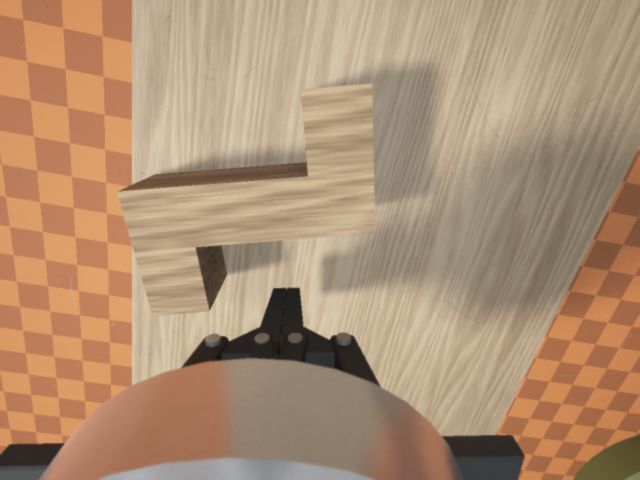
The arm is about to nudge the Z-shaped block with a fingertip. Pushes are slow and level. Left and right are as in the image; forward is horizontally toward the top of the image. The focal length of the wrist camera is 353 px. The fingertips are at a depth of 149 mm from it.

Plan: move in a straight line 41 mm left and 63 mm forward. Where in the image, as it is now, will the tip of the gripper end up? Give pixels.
[164, 155]

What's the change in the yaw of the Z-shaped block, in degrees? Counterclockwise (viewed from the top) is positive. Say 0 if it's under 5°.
-36

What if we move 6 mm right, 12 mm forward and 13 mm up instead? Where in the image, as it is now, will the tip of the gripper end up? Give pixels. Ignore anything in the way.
[299, 299]

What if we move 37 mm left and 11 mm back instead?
[202, 330]
